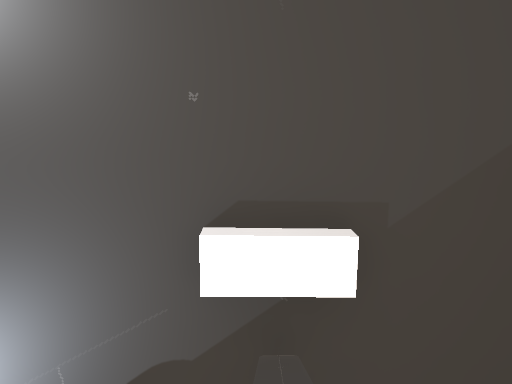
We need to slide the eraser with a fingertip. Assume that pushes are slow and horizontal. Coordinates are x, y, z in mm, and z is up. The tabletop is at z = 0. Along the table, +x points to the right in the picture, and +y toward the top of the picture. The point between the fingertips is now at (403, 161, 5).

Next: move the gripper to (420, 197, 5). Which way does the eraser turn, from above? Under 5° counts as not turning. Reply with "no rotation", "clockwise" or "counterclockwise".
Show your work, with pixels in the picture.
The push goes from (278, 360) to (331, 260).
In the picture, it goes mostly up.
The center of mass is at (277, 261).
The push's line passes right of the center of mass.
Pushing up, right of the center of mass, turns it counterclockwise.
Answer: counterclockwise
